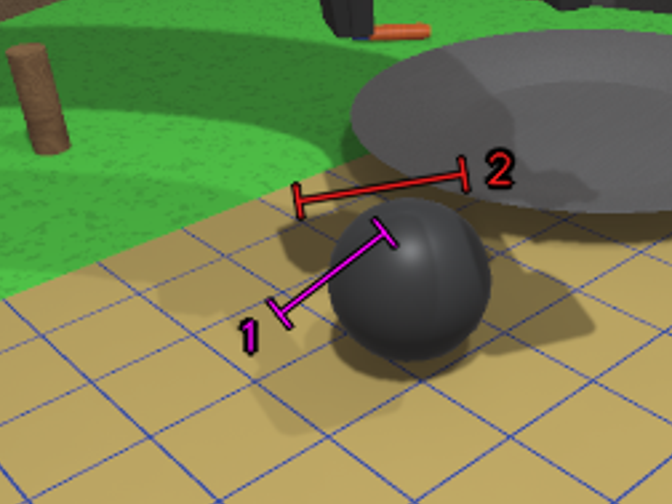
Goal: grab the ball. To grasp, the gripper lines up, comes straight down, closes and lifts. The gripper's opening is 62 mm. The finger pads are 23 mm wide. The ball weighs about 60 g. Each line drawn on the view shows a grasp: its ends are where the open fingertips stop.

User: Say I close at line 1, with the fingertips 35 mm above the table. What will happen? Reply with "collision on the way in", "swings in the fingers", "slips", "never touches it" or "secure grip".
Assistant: collision on the way in
